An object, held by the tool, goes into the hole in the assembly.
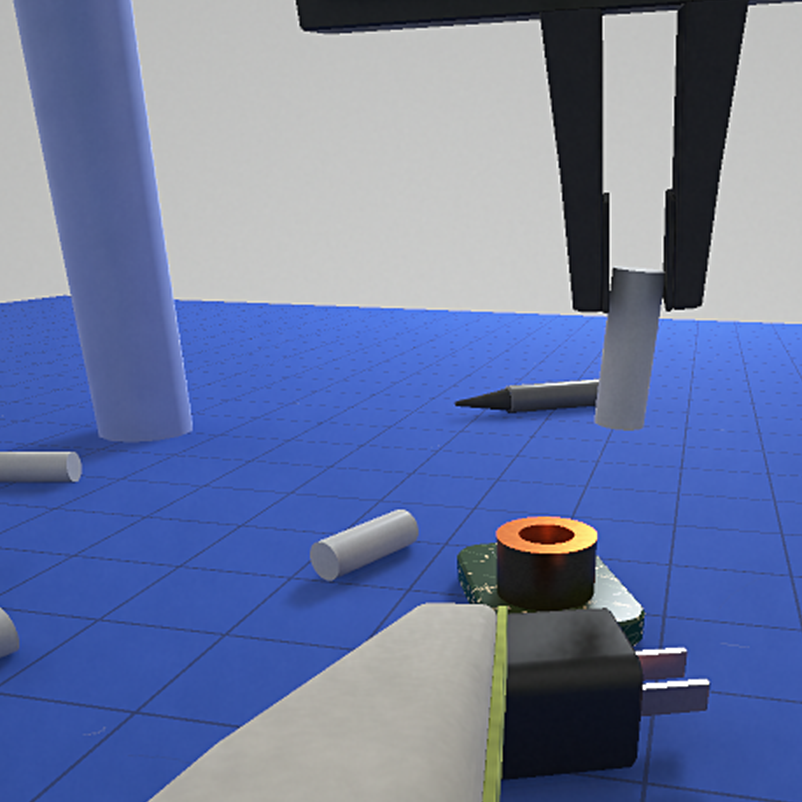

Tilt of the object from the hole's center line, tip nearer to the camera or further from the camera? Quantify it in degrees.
further, 1°

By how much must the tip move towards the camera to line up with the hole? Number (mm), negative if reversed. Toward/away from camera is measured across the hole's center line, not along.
-1.9
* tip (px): (618, 423)
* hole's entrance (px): (546, 534)
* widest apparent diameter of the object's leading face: 50 px
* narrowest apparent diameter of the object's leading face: 12 px
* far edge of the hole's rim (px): (548, 524)
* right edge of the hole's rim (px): (574, 535)
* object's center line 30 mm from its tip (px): (636, 290)
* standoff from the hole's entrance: 29.3 mm
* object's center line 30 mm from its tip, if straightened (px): (627, 289)
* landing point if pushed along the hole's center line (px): (611, 539)
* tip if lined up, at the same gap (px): (549, 419)
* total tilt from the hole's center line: 4°
